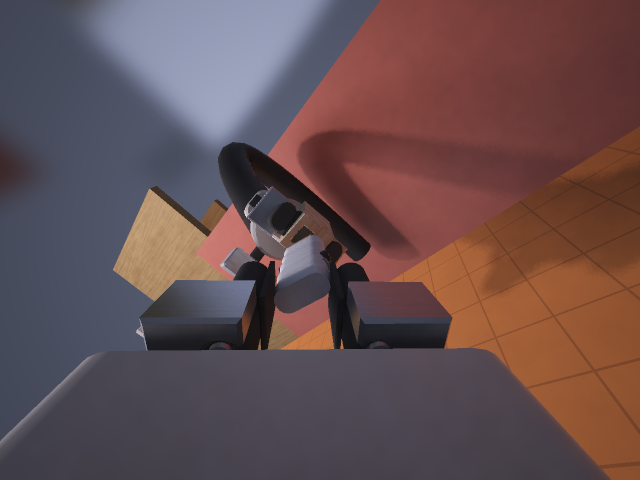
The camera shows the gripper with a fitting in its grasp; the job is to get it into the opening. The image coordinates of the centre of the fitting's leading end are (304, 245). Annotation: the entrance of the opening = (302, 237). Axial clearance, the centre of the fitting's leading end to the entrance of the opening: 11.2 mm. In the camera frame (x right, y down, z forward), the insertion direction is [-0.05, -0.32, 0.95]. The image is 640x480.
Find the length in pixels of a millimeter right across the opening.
1.5
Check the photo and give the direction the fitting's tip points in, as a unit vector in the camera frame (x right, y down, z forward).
[-0.04, -0.24, 0.97]
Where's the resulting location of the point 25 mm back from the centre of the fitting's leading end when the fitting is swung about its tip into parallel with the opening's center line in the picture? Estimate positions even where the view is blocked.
(304, 262)
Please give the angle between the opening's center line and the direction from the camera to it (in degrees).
20
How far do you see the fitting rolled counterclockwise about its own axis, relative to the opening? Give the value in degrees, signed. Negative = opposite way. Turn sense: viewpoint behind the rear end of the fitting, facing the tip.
-20
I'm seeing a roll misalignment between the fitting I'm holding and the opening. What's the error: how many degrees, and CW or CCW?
20° CW
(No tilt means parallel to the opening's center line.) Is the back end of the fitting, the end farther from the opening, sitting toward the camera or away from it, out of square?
Toward the camera
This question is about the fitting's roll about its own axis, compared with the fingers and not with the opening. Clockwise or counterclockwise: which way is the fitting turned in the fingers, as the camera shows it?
counterclockwise
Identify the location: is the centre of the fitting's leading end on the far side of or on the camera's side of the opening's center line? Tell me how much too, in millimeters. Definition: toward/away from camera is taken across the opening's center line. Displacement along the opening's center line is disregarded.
1 mm to the far side
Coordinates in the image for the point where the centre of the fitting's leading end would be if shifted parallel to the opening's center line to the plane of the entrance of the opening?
(304, 238)
